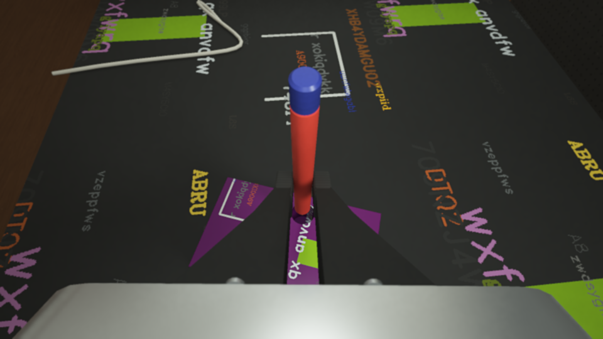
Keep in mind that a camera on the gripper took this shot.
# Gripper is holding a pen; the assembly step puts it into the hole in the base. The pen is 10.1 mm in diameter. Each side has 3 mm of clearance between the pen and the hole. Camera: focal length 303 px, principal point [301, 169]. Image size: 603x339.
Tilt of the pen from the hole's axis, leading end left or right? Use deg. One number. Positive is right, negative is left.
0

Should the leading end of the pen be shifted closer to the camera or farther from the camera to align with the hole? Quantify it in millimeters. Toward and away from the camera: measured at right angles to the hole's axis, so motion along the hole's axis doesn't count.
1 mm farther

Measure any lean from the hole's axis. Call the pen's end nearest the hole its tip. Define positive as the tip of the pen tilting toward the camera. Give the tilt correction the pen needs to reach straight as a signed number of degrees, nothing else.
4

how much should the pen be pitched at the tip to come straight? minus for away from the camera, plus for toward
+4°
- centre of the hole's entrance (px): [302, 213]
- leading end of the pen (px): [302, 214]
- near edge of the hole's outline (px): [302, 224]
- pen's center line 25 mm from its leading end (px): [302, 202]
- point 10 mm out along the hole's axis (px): [303, 207]
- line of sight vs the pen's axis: 18°
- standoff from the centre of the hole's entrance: 0 mm
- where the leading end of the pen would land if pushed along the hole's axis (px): [302, 214]
